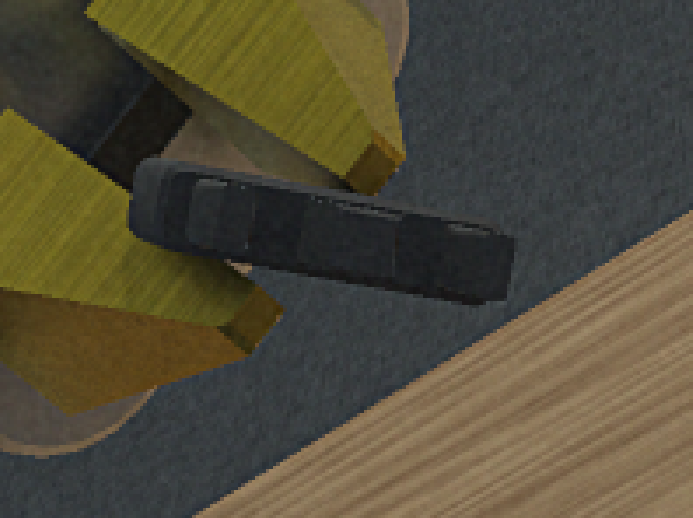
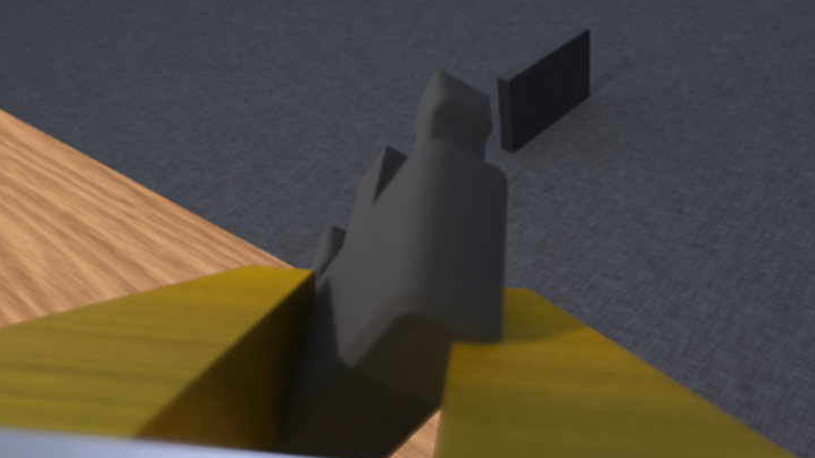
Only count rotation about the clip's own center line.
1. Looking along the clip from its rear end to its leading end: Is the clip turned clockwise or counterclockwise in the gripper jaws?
Clockwise

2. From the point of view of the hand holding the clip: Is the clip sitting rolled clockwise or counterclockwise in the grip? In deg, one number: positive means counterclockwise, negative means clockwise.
-29

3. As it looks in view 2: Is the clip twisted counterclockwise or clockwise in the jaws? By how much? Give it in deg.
Clockwise, 29 degrees

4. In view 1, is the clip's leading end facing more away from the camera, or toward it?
Toward
